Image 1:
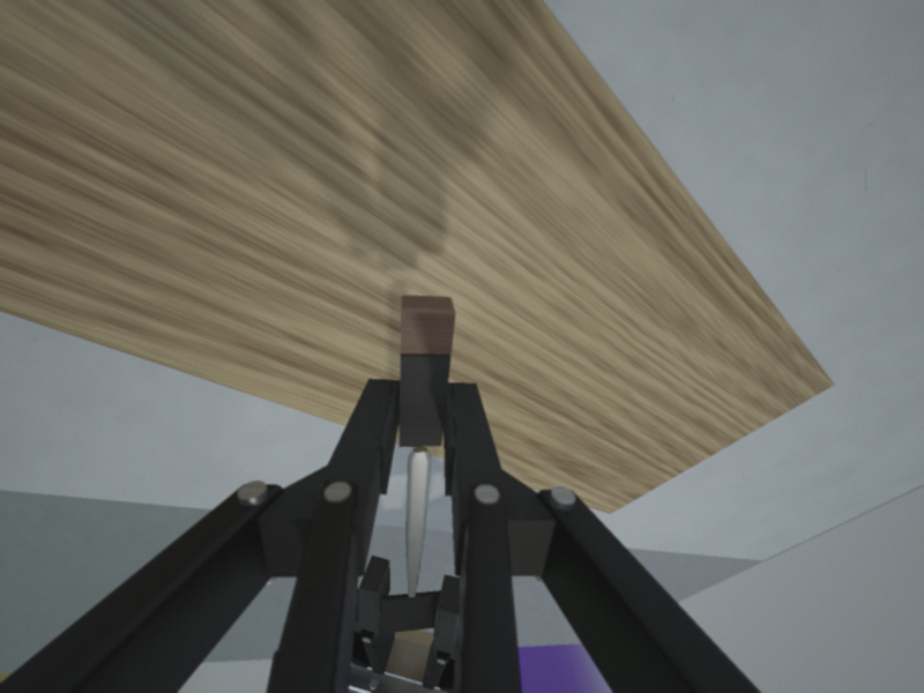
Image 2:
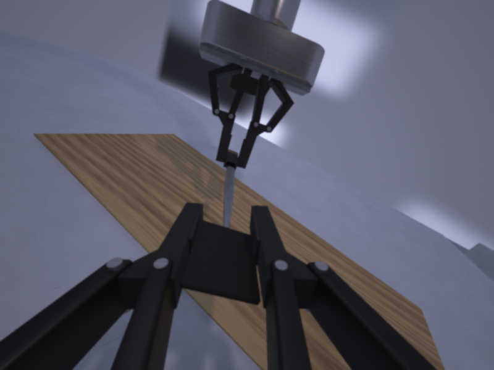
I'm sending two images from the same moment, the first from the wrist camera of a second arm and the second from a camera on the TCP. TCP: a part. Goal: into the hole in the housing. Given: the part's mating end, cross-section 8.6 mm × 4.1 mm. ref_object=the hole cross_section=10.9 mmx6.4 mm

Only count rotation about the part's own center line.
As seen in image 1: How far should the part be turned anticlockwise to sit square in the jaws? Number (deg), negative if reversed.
-18.3
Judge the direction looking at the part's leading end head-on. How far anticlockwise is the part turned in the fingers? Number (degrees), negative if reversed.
+18.3
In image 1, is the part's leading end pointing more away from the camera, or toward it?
toward
